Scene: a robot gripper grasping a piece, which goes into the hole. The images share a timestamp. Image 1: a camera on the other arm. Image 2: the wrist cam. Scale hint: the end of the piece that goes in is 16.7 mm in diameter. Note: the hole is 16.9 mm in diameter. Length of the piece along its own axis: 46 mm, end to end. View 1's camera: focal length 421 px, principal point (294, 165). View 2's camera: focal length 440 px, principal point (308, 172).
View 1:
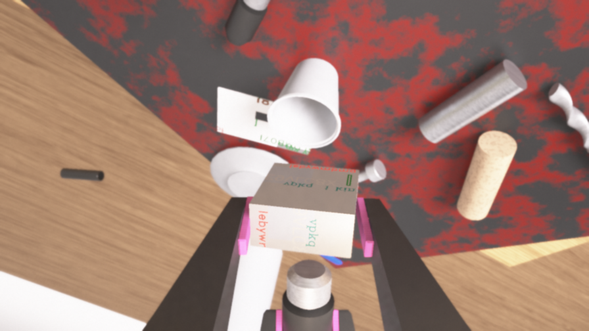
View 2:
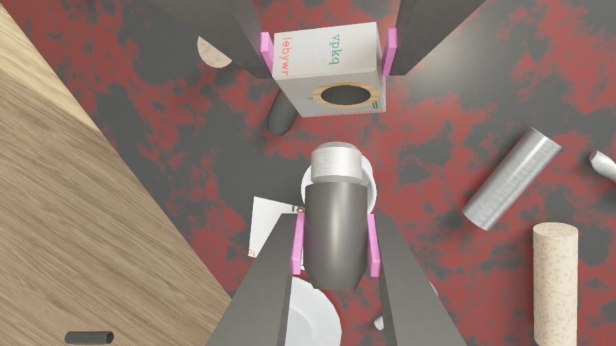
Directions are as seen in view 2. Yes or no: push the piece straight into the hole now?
No. Move the piece 3 mm right and 1 mm toward the camera. Then guide it straight in.
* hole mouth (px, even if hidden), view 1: (319, 228)
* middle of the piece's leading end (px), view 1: (309, 268)
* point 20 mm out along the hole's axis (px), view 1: (316, 274)
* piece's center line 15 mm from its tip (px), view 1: (308, 301)
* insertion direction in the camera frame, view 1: [0.02, -0.92, -0.38]
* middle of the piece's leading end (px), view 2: (336, 147)
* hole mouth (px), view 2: (345, 95)
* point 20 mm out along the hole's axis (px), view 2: (345, 152)
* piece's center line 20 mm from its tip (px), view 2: (335, 206)
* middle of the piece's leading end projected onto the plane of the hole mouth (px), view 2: (337, 96)
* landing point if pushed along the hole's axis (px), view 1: (311, 226)
